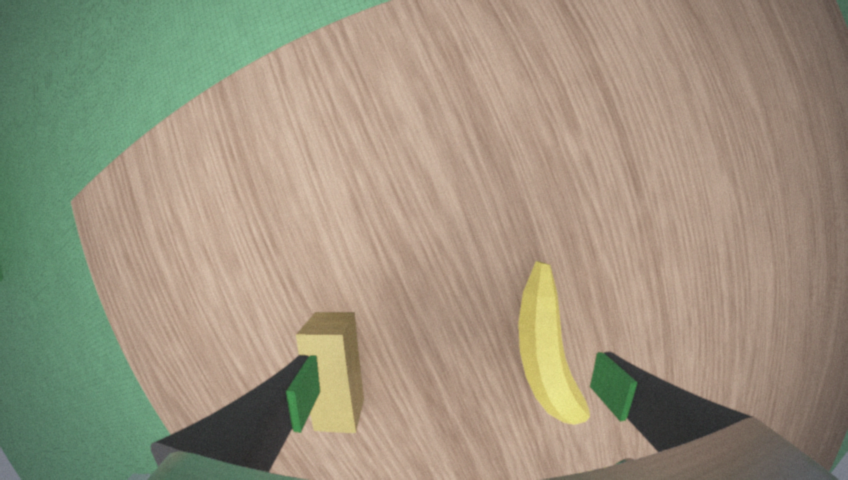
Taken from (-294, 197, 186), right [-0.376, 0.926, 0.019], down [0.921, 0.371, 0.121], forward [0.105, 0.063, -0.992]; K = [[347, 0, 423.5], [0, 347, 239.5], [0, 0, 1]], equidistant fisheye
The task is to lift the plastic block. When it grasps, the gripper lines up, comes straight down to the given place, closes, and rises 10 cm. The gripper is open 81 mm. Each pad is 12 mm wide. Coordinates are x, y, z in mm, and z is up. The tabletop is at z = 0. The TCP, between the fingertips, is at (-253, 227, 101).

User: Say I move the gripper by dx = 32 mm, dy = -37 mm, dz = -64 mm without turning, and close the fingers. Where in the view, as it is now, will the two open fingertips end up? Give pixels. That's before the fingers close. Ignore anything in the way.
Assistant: (267, 334) and (432, 343)

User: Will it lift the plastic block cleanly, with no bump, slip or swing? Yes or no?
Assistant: No

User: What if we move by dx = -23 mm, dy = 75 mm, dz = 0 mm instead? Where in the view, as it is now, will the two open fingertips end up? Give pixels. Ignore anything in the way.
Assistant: (582, 385) and (740, 353)

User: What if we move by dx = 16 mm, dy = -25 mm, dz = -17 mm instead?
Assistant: (255, 356) and (489, 367)

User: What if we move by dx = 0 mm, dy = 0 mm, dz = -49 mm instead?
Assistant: (349, 317) and (541, 318)

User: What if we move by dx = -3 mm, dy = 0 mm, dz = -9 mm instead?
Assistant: (329, 352) and (583, 350)

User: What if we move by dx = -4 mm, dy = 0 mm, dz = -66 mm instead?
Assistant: (359, 297) and (532, 299)

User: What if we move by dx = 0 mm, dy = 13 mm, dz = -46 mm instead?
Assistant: (378, 331) and (567, 329)

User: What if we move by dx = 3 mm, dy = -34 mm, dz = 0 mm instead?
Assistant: (217, 333) and (493, 348)
